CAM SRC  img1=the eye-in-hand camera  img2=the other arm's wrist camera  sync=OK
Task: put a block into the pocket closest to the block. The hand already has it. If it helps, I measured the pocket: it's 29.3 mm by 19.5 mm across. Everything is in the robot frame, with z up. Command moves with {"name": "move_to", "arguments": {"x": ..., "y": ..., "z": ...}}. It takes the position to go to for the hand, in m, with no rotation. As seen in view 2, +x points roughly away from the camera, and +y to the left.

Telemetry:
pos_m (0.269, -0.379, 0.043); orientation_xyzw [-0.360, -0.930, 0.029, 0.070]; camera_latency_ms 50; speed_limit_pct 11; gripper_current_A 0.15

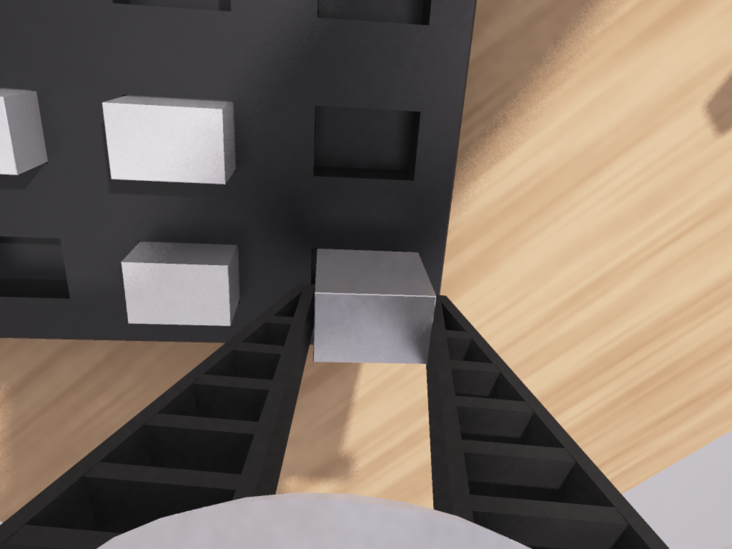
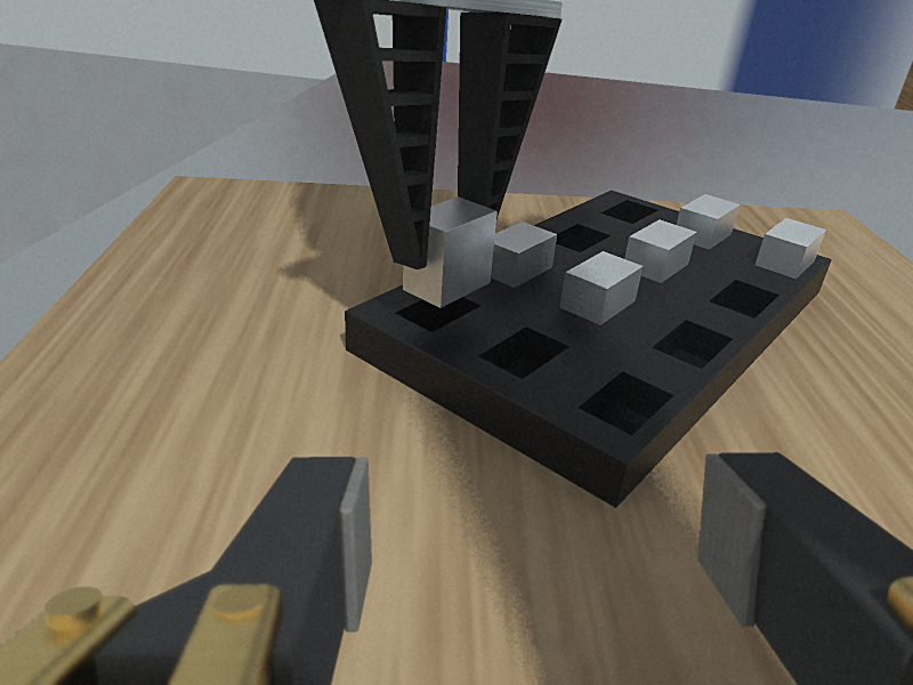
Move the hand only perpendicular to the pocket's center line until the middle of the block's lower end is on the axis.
{"name": "move_to", "arguments": {"x": 0.273, "y": -0.376, "z": 0.043}}
